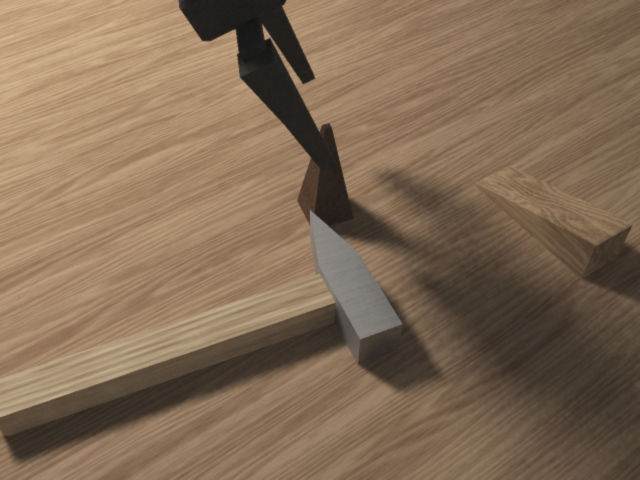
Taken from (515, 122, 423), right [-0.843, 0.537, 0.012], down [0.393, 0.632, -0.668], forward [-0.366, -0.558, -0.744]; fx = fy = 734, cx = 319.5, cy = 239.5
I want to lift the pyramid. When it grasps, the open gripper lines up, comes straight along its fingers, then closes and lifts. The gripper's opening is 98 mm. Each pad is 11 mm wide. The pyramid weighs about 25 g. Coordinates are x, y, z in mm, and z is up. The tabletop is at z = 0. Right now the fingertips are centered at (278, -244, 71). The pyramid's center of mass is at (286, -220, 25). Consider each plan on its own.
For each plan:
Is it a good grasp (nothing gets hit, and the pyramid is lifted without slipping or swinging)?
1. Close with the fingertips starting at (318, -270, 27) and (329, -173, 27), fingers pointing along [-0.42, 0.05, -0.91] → No
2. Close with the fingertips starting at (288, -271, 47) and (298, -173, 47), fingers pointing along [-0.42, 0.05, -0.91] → Yes
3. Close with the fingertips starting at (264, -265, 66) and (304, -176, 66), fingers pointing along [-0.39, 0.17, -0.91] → Yes
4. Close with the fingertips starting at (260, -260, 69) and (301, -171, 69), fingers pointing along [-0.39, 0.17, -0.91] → Yes
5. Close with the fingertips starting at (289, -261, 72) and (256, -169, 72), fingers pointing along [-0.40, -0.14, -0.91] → No
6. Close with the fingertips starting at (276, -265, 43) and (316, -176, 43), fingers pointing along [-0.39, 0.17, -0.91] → Yes
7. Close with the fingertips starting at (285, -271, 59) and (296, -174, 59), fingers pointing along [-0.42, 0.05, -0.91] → Yes
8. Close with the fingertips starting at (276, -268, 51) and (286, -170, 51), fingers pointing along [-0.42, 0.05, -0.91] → Yes
